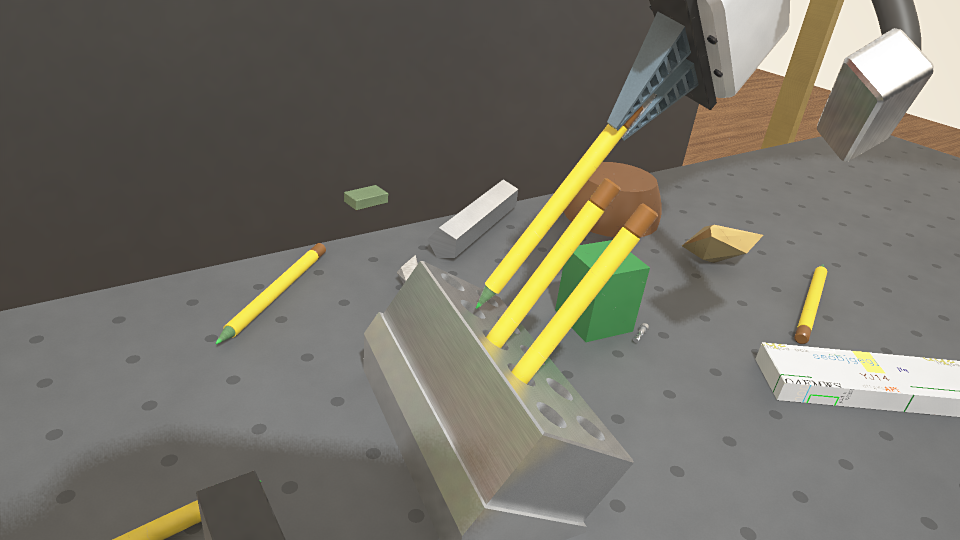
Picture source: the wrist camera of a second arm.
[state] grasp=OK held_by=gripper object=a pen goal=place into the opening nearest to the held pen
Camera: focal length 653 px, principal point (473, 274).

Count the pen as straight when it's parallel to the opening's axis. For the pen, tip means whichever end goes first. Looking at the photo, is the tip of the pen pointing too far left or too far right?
It's pointing too far left.
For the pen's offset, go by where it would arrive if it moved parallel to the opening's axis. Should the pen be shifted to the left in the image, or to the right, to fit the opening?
It should be shifted to the left.
